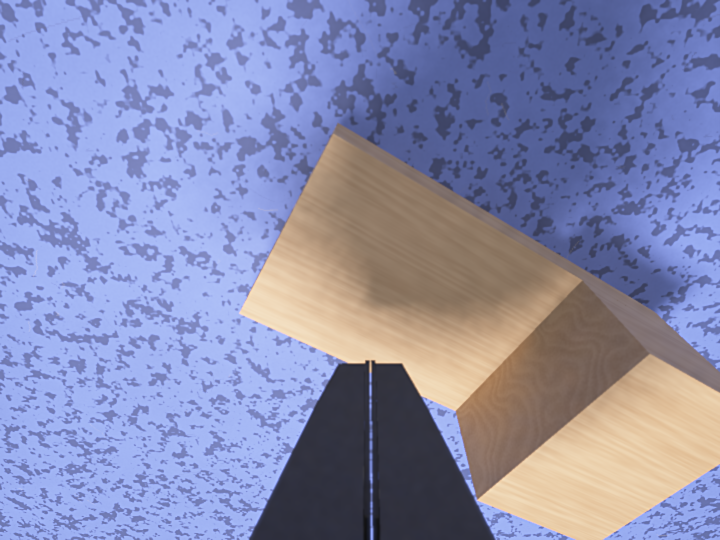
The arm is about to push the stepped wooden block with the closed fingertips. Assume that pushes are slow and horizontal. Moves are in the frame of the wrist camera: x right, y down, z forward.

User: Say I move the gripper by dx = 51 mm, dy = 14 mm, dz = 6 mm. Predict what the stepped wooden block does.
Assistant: It slides along with almost no turn.
